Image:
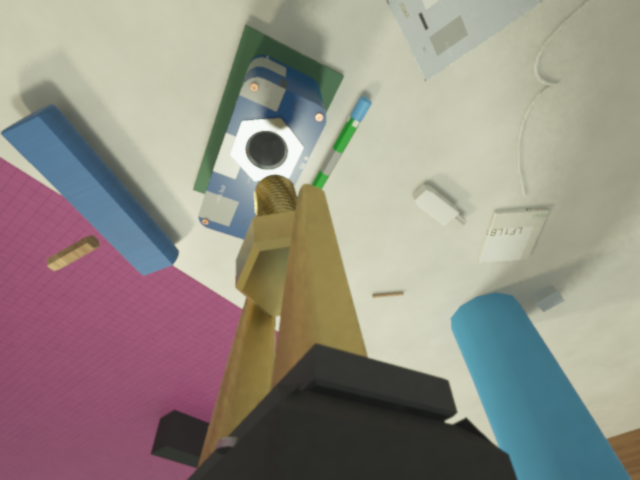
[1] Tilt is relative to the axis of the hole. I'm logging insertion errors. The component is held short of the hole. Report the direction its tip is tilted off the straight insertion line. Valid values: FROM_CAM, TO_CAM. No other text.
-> FROM_CAM
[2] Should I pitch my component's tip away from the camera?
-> No.
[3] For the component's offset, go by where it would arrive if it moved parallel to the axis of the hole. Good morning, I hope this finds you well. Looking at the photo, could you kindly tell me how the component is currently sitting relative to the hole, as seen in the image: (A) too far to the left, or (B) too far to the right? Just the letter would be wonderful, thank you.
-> B
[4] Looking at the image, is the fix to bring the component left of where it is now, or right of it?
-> The fix is to bring it left.
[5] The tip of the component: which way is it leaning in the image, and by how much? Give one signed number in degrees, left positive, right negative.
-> 5.0°
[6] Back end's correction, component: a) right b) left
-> b
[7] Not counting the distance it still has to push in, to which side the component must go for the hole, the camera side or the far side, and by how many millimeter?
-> To the camera side, 1 mm.
